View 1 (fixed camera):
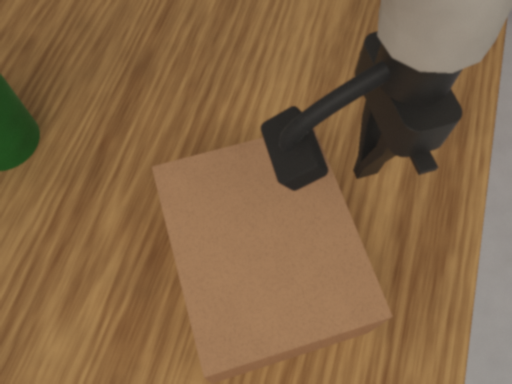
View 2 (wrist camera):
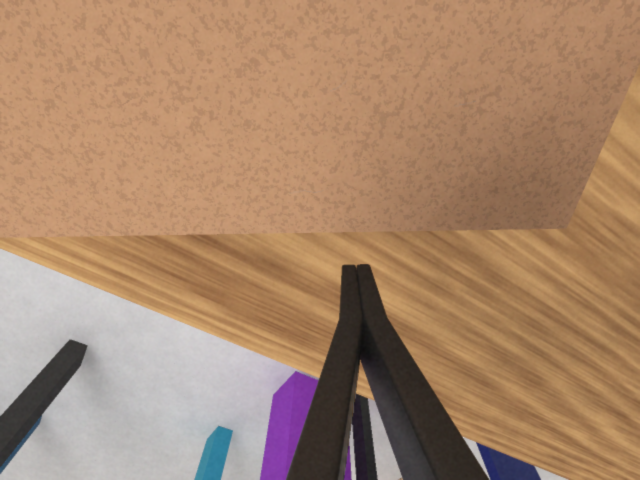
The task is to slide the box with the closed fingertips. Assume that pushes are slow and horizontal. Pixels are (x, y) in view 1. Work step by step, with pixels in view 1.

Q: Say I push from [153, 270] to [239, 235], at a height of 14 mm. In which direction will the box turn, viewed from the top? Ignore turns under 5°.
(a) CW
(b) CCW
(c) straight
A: Center of mass: [263, 252]
Looking along the push, its line passes 34 mm left of the center of mass.
Pushing on the left turns it clockwise.
Answer: a
